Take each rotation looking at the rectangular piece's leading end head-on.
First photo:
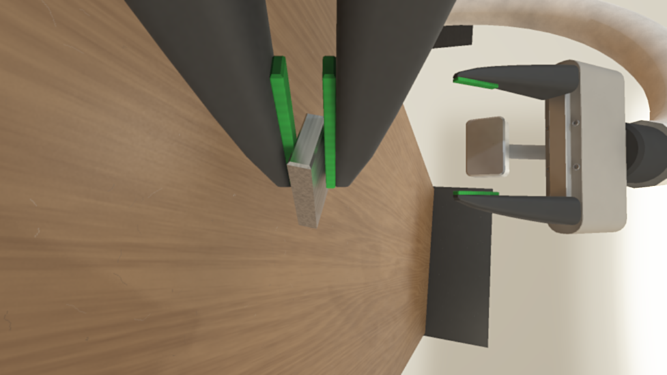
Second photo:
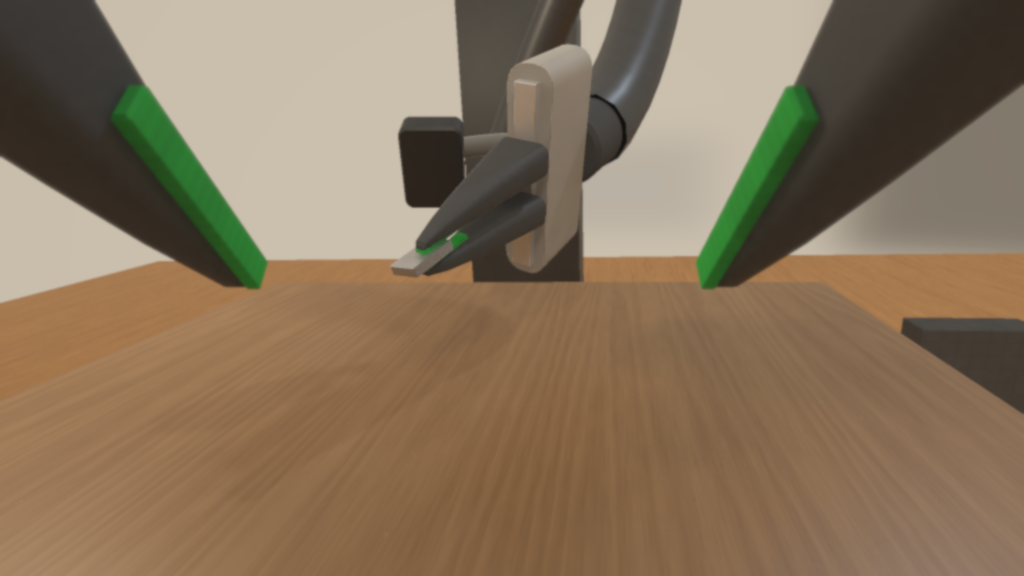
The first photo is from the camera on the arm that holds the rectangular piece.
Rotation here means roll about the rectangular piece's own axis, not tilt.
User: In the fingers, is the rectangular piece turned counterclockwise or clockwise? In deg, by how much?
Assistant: Counterclockwise, 13°
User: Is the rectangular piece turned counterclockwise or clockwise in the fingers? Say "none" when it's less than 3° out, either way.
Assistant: Counterclockwise
